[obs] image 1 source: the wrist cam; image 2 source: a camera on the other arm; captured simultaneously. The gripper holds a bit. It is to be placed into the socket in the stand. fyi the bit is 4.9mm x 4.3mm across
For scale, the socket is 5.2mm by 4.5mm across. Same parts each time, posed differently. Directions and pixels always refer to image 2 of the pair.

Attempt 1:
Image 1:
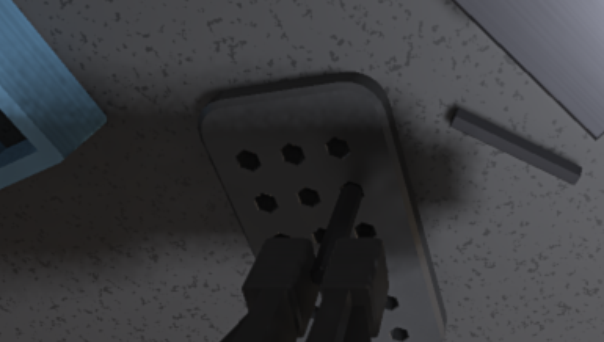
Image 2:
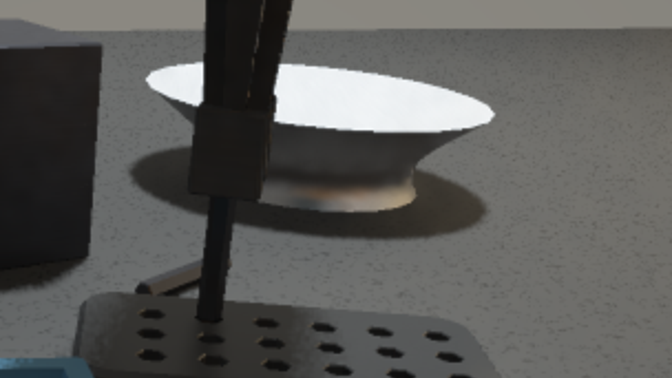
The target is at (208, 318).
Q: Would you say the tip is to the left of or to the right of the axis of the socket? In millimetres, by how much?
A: 0 mm

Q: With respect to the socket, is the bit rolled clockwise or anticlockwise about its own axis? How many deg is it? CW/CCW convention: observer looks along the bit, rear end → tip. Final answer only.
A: Clockwise, 8.7°

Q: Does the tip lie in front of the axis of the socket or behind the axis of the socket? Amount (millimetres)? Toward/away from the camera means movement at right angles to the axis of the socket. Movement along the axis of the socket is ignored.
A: 0 mm

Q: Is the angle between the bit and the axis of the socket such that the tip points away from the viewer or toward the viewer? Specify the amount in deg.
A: Toward, 0.3°

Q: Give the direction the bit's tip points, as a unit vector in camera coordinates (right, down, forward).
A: [-0.08, 0.90, 0.42]

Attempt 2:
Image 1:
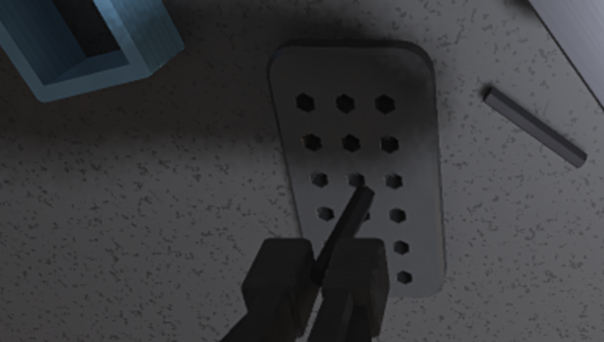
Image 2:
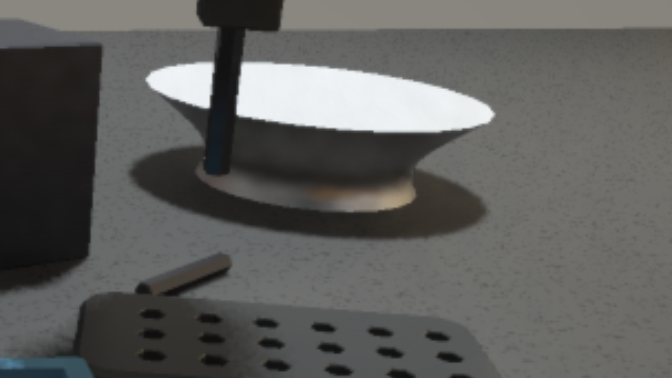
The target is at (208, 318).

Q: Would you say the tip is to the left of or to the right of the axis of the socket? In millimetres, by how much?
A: Left, 2 mm

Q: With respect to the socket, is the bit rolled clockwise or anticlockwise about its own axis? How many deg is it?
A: Clockwise, 18.4°

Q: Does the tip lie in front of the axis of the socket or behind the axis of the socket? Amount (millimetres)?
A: 0 mm

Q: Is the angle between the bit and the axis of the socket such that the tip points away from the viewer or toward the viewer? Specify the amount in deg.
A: Away, 3.2°

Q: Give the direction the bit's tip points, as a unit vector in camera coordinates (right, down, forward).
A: [-0.06, 0.88, 0.47]

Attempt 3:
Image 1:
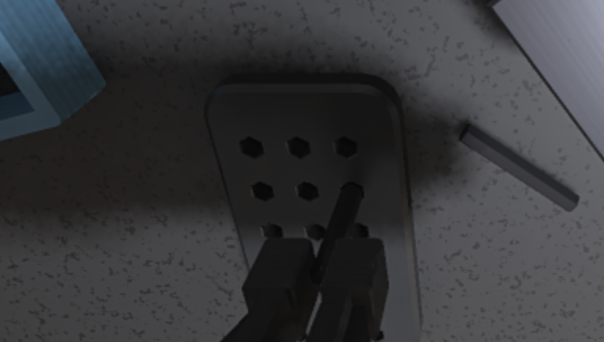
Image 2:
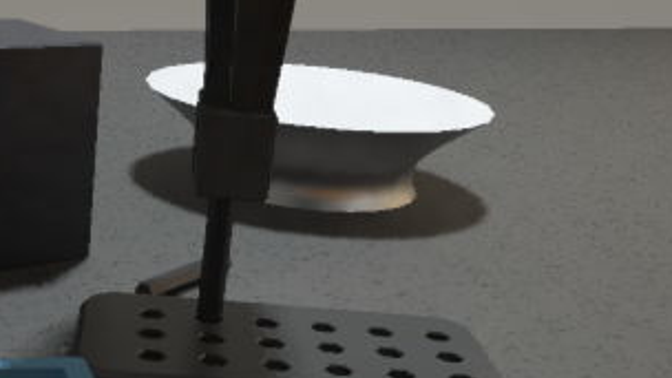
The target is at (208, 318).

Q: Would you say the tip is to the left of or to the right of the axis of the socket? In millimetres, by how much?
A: 0 mm

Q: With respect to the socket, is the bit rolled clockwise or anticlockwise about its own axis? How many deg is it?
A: 0.0°

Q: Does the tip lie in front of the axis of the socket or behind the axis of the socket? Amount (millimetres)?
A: 0 mm

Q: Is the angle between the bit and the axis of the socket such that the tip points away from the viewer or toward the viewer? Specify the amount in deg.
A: 0.0°

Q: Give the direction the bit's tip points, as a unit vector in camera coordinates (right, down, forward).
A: [-0.07, 0.90, 0.42]

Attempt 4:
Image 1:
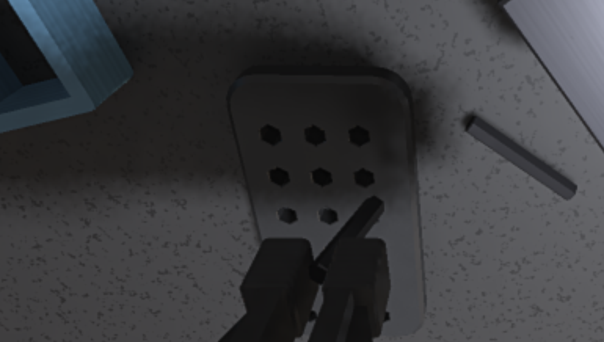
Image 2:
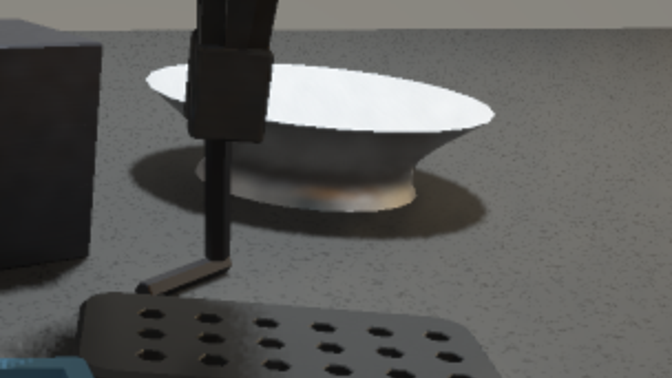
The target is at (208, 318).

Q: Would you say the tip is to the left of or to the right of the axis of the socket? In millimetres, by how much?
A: 0 mm

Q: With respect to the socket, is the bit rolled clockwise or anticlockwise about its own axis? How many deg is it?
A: Clockwise, 2.0°

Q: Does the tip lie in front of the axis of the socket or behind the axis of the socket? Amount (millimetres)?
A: Behind, 4 mm

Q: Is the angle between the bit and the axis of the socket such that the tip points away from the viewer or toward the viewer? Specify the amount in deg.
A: Away, 10.7°

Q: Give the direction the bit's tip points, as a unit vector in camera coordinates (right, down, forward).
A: [0.04, 0.82, 0.57]
